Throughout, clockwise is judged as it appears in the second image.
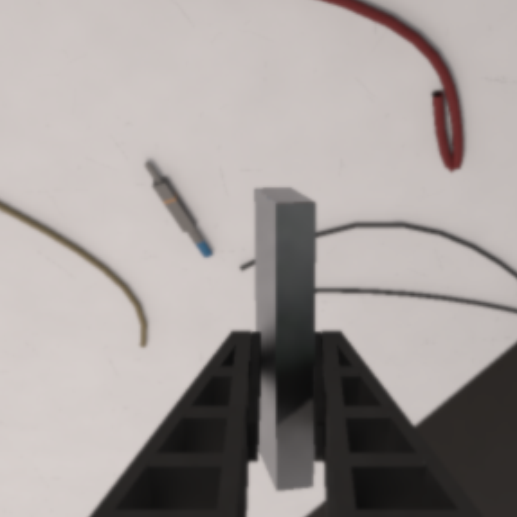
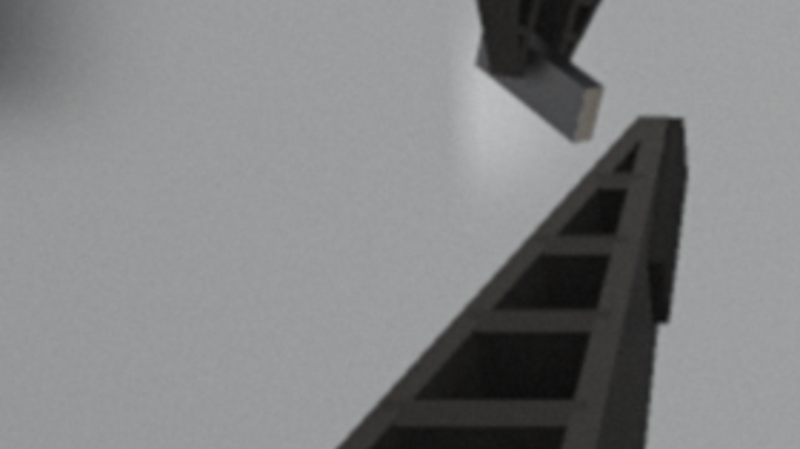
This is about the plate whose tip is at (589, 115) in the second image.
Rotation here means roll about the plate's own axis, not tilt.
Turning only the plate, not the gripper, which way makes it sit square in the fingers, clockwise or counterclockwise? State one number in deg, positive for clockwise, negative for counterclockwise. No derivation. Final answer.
13
